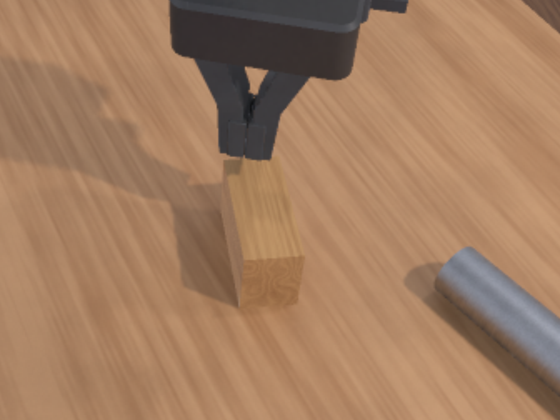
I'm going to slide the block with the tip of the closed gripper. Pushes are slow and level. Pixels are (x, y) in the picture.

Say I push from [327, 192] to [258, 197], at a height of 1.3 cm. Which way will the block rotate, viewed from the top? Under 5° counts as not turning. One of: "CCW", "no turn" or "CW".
CCW

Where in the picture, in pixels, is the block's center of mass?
[259, 230]
